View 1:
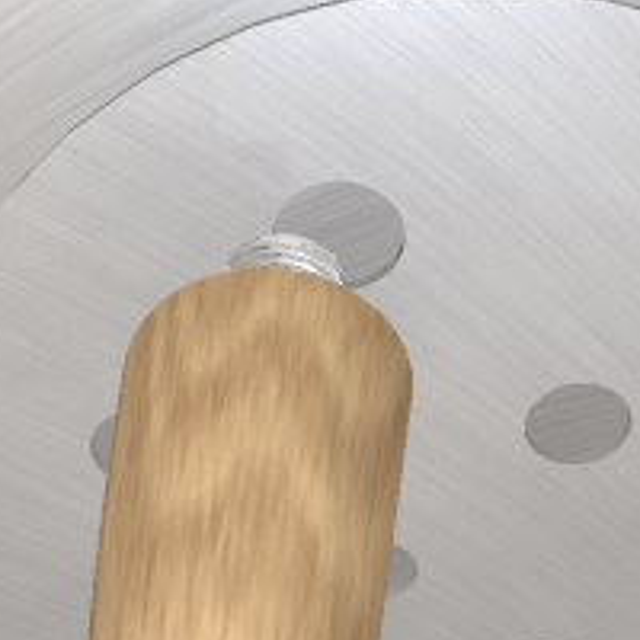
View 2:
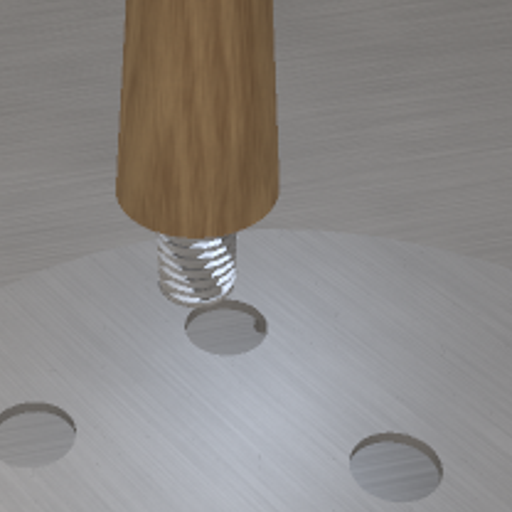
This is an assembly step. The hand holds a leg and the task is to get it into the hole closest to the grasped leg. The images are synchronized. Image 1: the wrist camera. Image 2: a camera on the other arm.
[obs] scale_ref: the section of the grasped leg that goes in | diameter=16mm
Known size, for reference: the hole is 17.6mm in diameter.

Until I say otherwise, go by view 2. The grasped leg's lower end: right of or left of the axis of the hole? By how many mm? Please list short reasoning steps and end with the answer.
Tip at (196, 284), hole at (226, 326)
Gap along the axis ≈ 11.2 mm
Pushed straight in, it lands at (195, 325)
Its miss has a component of 31.1 px left
Scale that way ≈ 4.71 px/mm
Offset = 31.1 / 4.71 = 6.6 mm
Final answer: 6.6 mm left
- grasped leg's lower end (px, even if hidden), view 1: (283, 284)
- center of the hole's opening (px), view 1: (338, 238)
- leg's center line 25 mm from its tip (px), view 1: (264, 402)
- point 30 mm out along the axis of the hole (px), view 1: (333, 361)
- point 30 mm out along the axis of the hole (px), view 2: (233, 206)
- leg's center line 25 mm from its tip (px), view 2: (197, 177)
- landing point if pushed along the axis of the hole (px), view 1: (289, 244)
